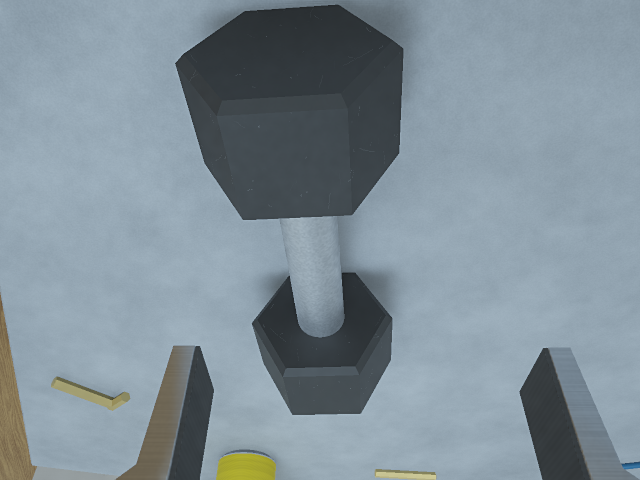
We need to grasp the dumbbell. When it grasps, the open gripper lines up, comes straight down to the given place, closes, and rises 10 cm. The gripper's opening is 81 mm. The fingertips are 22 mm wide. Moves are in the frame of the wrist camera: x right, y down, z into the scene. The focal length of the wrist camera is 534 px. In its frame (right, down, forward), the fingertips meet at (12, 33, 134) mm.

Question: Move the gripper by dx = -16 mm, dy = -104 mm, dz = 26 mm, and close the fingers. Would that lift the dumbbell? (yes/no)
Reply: no

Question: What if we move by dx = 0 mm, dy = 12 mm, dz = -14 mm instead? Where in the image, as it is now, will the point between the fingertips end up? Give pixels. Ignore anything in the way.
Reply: (373, 436)

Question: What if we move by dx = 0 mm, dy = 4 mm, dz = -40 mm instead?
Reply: (388, 449)
